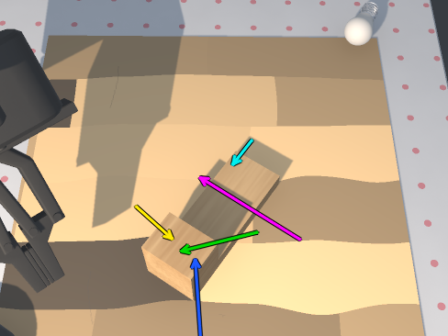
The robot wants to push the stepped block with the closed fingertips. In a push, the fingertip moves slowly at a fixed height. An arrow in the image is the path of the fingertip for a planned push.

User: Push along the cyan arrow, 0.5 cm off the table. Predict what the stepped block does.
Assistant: It slides along with almost no turn.
